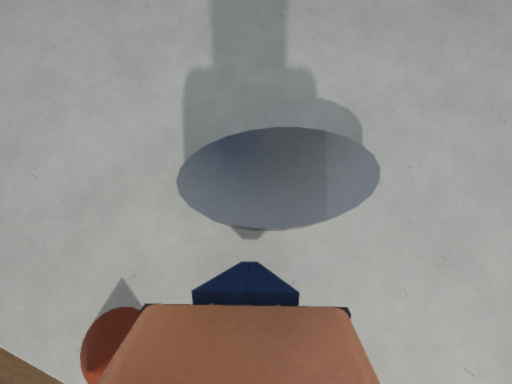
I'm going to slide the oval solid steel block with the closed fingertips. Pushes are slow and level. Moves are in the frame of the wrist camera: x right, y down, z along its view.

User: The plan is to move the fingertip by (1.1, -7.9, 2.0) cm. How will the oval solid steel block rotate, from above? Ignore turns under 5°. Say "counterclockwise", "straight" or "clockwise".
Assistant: clockwise

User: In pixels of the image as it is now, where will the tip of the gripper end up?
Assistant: (263, 162)
